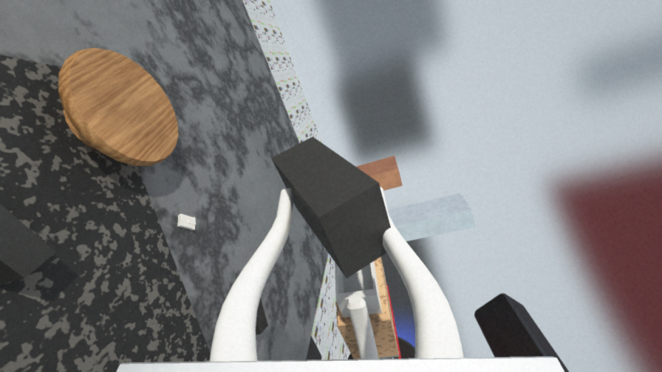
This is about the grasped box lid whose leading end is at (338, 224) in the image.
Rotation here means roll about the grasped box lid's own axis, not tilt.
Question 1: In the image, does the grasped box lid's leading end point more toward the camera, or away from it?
Away

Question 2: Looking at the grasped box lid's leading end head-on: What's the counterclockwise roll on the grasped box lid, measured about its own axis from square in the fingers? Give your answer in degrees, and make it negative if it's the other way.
-26
